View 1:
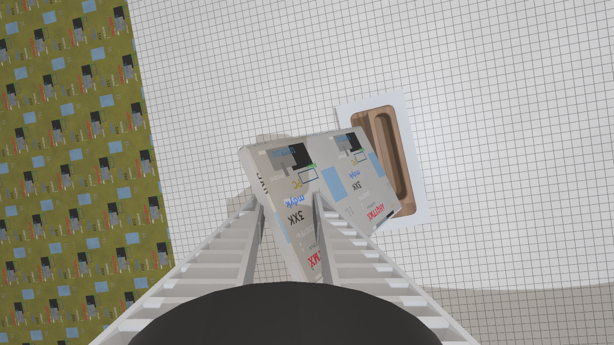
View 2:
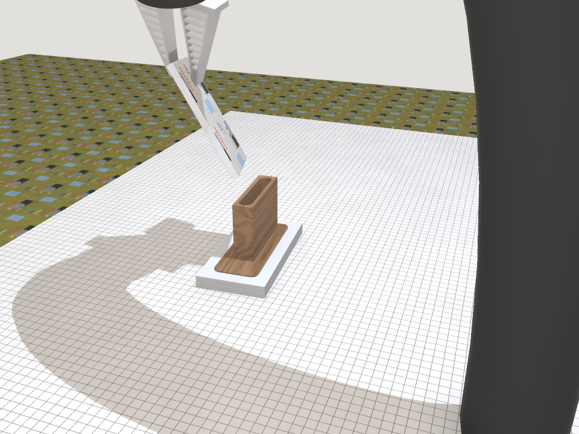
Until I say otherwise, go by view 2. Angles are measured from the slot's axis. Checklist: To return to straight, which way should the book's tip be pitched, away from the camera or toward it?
The tip should be pitched 9° away from the camera.
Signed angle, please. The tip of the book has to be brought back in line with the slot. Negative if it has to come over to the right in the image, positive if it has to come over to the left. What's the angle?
28°
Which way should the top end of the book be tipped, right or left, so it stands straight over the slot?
It should be tipped right.
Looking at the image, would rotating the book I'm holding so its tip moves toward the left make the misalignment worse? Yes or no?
No
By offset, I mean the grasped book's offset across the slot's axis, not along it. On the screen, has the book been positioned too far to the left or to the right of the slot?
It has been positioned too far to the left.
